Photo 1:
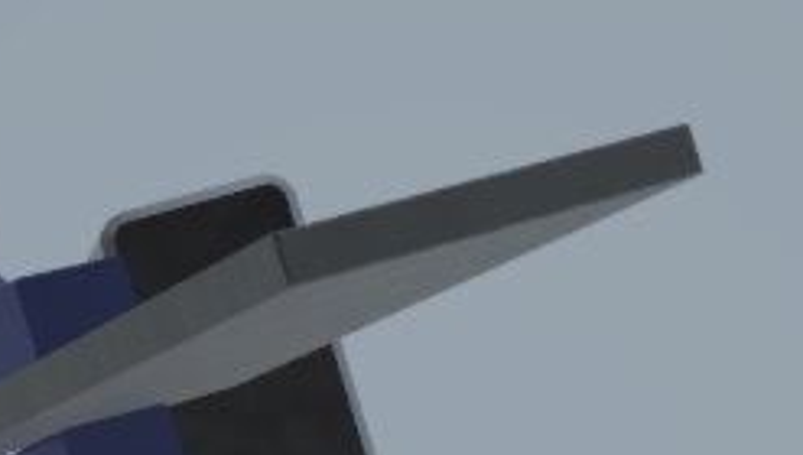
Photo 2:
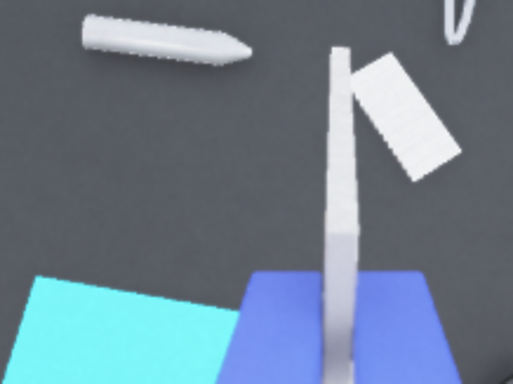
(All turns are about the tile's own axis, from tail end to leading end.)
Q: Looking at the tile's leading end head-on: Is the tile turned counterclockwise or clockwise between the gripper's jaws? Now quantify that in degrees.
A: Counterclockwise, 2 degrees
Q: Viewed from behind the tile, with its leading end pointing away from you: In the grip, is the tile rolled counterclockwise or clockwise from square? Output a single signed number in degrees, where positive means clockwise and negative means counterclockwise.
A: 2
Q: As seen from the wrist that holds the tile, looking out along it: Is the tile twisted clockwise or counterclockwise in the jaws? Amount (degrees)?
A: Clockwise, 2 degrees
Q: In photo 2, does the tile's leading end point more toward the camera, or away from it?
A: Away
